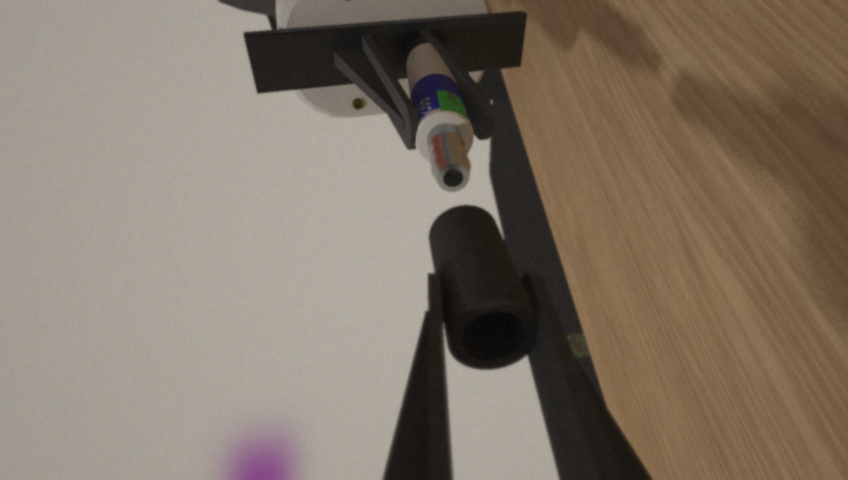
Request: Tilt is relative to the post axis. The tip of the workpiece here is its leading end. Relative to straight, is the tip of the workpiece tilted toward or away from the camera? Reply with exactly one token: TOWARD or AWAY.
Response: AWAY

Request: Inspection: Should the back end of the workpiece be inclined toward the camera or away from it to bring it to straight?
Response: The back end should be inclined 6° away from the camera.

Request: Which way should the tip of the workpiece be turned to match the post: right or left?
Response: Right

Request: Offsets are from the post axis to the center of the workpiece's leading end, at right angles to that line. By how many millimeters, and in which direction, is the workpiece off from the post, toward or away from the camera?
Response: 2.6 mm away from the camera

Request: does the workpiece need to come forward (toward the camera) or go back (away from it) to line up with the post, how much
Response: forward, 2.6 mm
